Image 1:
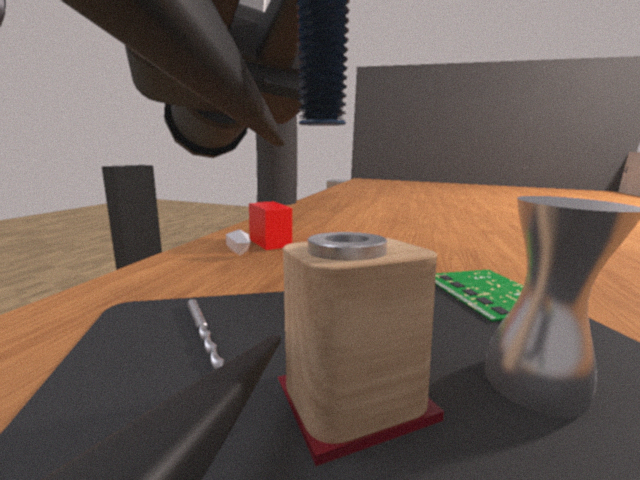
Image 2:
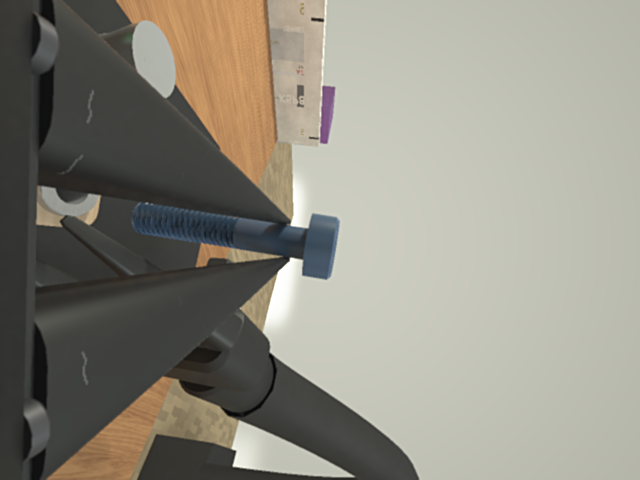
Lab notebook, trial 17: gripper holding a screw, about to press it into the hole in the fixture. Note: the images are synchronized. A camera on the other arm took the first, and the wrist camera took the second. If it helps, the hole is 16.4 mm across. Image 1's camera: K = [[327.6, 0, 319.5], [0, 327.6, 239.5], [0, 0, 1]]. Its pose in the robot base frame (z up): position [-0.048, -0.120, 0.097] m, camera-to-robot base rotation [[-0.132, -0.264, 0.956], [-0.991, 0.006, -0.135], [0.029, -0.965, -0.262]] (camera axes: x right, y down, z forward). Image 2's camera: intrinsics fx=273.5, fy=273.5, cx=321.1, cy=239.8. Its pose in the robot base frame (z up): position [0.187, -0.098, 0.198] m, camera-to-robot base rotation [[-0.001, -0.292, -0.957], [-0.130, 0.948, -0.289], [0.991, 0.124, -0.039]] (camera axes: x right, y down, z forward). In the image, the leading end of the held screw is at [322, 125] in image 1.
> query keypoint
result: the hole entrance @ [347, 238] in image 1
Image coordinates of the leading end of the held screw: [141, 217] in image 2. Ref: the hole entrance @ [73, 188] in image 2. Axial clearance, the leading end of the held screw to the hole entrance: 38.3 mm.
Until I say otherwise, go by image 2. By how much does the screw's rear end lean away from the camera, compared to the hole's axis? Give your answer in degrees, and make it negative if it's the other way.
6

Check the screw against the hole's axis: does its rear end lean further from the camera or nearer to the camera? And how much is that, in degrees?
6 deg further

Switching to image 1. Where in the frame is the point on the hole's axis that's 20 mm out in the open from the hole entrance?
[347, 182]

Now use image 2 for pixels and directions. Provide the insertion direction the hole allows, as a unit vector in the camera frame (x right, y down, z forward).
[-0.98, -0.12, 0.12]

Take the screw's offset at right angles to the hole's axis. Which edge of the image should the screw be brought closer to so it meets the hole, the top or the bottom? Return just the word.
top

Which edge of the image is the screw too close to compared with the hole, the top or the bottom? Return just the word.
bottom

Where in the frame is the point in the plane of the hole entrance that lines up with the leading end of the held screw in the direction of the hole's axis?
[73, 208]

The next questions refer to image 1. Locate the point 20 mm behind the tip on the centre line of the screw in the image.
[322, 56]

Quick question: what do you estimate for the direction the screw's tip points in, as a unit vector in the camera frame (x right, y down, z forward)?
[0.00, 0.96, 0.29]

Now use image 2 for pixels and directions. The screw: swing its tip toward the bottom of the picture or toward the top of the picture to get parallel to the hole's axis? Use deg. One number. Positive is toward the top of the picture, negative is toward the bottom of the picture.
-3

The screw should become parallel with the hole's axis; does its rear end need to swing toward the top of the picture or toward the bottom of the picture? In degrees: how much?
3 deg up

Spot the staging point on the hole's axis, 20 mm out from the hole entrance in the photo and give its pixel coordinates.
[108, 192]

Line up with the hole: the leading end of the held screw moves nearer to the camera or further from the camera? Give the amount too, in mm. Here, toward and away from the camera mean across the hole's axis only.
0.6 mm nearer

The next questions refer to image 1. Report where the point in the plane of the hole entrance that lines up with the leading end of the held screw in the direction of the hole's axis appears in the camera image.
[322, 241]

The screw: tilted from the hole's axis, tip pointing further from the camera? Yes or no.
Yes

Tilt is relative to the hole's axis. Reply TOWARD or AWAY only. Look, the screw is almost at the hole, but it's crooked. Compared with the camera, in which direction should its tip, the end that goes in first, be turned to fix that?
TOWARD
